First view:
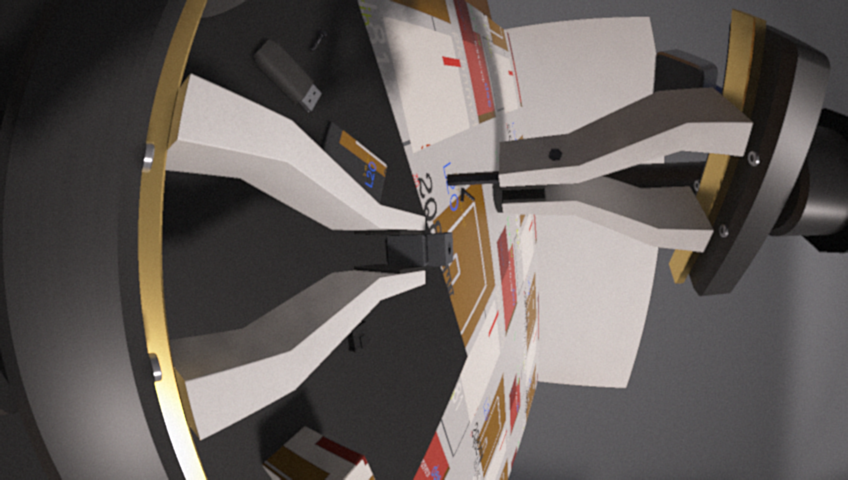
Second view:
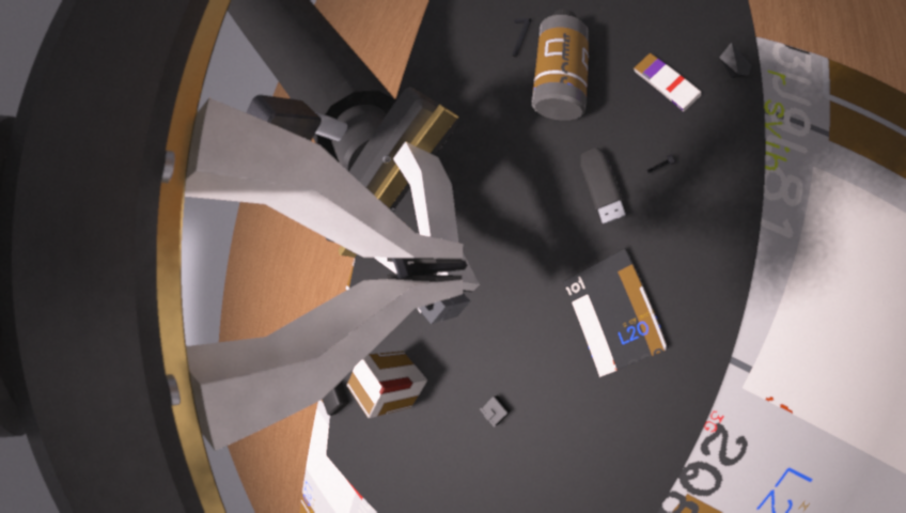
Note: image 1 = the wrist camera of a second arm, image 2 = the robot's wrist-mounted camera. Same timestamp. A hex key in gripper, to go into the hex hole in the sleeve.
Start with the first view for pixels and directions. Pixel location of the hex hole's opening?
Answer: x=449, y=248

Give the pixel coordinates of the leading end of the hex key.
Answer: x=447, y=180

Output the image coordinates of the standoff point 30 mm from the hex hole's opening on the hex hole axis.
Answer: x=531, y=246

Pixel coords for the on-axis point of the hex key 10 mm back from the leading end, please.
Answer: x=474, y=178

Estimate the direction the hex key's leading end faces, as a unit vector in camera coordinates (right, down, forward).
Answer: [-0.96, 0.02, 0.27]

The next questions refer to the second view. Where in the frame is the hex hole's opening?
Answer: x=429, y=305

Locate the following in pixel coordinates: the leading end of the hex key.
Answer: x=463, y=264

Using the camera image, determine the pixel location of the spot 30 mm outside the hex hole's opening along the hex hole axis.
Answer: x=381, y=314

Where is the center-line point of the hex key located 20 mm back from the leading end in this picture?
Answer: x=436, y=267

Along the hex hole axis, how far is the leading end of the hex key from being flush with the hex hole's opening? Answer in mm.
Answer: 0.2 mm

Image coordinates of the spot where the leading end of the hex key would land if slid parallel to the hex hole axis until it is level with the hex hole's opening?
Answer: x=463, y=264

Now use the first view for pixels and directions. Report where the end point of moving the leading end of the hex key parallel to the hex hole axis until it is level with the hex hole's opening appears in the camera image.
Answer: x=446, y=180

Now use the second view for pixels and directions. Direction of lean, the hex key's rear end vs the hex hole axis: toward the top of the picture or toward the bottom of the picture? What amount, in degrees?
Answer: 1.9 degrees down

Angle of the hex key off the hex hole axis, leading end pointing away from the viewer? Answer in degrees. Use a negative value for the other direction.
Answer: 1.5

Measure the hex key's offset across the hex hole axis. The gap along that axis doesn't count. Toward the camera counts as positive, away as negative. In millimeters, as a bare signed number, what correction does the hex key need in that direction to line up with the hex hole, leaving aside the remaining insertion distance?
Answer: -20.0

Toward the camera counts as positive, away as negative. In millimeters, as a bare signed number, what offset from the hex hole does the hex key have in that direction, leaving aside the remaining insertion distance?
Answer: 20.0

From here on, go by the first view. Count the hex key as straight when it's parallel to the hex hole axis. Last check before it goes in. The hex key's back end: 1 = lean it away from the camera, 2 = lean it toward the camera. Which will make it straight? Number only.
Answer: 2
